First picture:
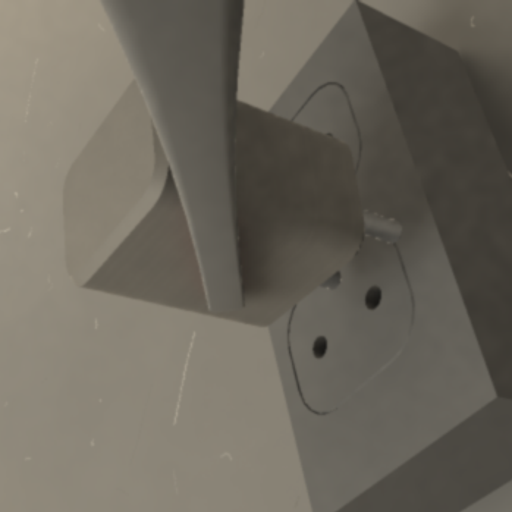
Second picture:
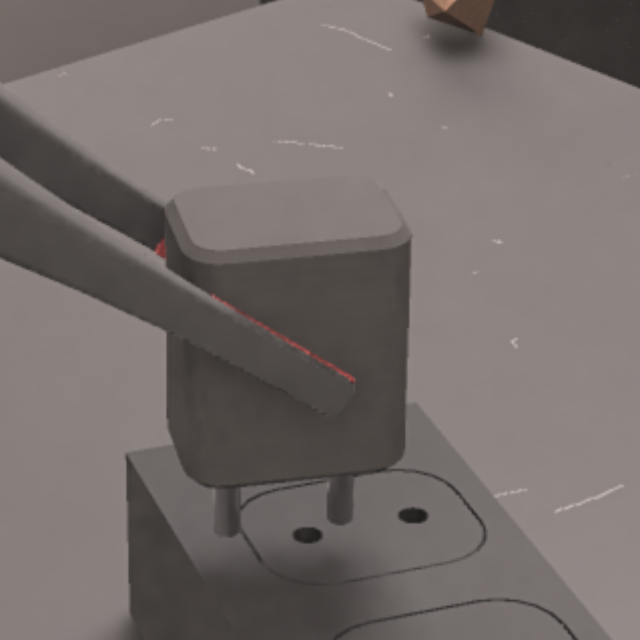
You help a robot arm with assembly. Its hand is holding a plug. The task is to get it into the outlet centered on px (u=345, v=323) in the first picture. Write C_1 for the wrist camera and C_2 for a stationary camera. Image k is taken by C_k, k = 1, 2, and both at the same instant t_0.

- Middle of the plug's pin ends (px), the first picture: [364, 257]
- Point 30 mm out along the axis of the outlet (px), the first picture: [227, 295]
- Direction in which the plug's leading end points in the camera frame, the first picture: [0.80, 0.12, 0.59]
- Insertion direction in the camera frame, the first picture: [0.79, 0.11, 0.60]
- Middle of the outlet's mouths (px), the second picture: [360, 525]
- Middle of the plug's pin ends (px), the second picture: [283, 526]
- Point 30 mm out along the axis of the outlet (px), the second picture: [363, 367]
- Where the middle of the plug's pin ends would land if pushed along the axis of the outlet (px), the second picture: [283, 555]
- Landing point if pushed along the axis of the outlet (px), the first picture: [385, 263]

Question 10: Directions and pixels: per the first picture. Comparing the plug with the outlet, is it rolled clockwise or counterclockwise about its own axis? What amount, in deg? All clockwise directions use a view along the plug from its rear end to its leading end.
Clockwise, 7.1°

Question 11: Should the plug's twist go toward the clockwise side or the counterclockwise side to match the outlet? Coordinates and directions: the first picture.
counterclockwise

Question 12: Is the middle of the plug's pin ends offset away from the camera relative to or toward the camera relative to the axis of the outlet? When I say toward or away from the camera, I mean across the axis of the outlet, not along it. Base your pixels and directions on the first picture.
Toward

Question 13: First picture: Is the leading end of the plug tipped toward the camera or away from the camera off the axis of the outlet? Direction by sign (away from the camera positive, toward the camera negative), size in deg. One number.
-0.5

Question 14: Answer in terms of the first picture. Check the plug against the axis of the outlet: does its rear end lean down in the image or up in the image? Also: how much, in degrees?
Up, 0.4°

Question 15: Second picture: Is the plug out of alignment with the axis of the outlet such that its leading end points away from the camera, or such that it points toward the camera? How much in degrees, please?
Away, 0.5°

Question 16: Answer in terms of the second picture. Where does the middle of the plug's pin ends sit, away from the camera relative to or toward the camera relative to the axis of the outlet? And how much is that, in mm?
Toward, 10 mm

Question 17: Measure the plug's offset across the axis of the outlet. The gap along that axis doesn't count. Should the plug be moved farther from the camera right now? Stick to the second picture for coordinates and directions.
Yes
